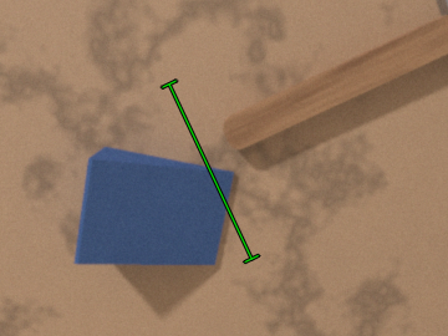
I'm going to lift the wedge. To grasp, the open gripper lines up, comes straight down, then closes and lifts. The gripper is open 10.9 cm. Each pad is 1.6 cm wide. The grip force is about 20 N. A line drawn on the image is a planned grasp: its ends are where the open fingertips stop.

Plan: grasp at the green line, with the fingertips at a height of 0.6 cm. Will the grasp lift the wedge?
No
